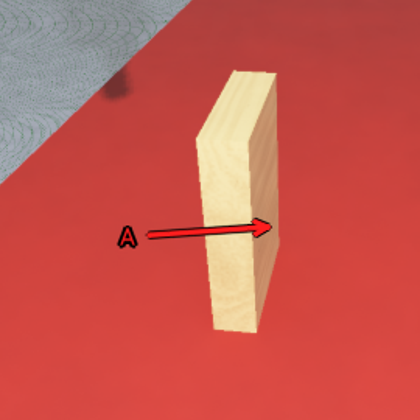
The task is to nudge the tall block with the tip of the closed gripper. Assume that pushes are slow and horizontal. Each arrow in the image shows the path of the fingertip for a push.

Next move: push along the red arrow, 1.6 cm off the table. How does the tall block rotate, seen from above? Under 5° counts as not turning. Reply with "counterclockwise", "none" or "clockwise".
clockwise
